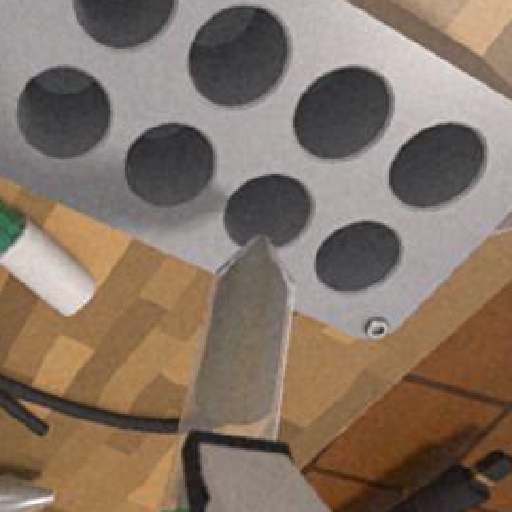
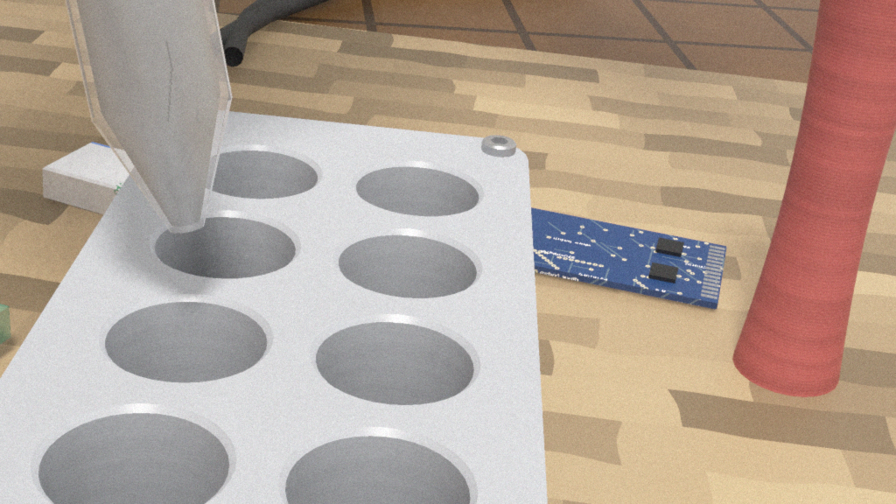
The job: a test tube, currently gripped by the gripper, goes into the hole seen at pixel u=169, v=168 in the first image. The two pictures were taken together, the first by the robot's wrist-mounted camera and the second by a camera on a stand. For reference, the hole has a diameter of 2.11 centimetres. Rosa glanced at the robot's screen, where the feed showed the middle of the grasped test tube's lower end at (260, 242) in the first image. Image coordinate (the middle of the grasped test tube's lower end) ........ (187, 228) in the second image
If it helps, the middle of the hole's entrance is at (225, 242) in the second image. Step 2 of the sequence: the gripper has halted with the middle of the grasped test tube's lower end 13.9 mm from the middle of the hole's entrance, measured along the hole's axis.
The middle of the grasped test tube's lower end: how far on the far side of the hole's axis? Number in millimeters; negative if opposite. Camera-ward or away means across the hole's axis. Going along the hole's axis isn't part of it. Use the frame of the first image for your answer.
18
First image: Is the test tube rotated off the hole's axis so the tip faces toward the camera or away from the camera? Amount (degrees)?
toward, 3°
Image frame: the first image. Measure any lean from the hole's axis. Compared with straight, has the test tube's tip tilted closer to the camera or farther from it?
Closer to the camera.
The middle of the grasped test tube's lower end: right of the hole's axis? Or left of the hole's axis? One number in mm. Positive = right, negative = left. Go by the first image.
16
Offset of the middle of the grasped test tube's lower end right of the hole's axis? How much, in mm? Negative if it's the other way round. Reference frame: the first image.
16
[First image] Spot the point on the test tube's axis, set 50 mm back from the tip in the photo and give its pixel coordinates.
(232, 405)
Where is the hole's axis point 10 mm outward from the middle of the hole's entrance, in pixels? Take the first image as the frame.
(173, 188)
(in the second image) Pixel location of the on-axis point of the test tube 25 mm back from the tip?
(148, 37)
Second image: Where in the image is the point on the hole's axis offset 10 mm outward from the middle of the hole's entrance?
(227, 182)
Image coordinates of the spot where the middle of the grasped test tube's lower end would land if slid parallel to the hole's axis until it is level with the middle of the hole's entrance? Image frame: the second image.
(186, 319)
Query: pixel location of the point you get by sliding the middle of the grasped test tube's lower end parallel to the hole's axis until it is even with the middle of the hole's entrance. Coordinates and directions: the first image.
(251, 212)
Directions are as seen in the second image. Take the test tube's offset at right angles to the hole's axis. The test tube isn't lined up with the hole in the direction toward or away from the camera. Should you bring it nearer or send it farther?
Farther
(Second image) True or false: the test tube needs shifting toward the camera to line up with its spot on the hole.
False
